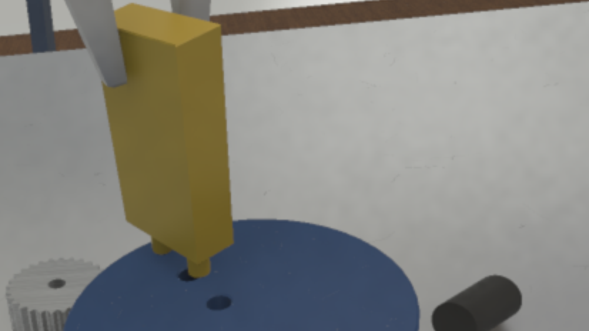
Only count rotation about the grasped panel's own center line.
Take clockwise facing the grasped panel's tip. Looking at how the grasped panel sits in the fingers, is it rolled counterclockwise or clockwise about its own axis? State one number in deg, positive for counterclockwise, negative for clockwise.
-19
